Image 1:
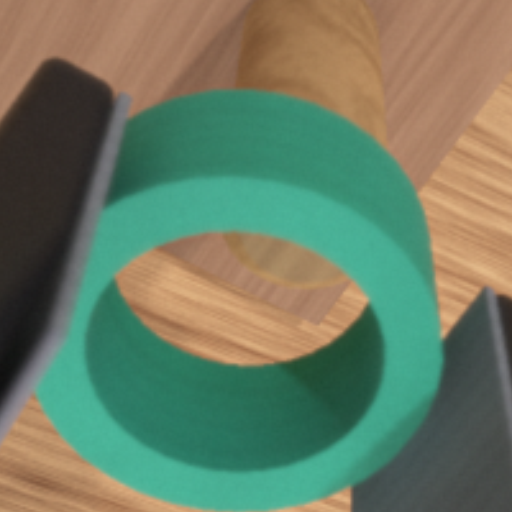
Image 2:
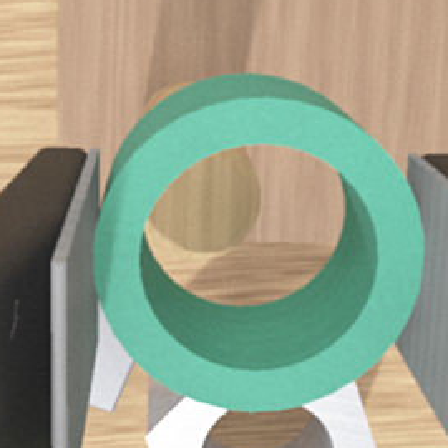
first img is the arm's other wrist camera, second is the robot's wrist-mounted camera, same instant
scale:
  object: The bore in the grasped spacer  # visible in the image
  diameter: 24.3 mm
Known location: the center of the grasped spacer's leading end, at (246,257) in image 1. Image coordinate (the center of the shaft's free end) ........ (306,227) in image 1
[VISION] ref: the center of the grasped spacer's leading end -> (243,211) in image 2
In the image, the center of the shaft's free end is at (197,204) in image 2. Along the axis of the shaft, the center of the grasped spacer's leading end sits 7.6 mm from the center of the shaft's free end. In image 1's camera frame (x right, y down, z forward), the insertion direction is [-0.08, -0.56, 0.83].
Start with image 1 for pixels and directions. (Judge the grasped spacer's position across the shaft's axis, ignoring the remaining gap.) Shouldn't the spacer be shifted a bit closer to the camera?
No
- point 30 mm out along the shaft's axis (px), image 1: (300,422)
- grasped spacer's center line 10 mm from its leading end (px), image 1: (240,319)
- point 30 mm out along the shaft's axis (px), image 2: (211,303)
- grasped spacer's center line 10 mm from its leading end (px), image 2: (252,240)
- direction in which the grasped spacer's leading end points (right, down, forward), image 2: [-0.01, -0.18, 0.98]
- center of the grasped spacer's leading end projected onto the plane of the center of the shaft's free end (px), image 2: (237,192)
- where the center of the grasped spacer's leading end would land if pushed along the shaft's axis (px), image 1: (250,215)
